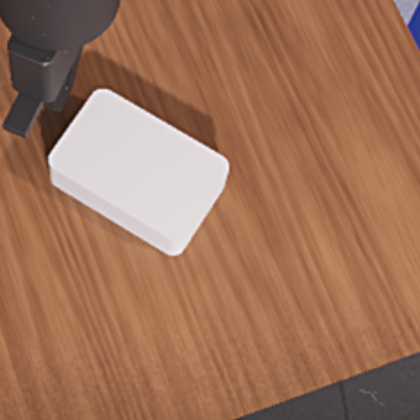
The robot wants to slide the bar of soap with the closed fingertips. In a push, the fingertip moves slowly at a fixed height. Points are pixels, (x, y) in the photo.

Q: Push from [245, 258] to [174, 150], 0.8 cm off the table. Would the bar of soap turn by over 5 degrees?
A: Yes

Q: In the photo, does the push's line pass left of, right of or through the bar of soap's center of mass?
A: Right of it

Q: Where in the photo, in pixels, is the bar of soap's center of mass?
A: [137, 171]

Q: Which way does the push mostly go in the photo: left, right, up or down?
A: up
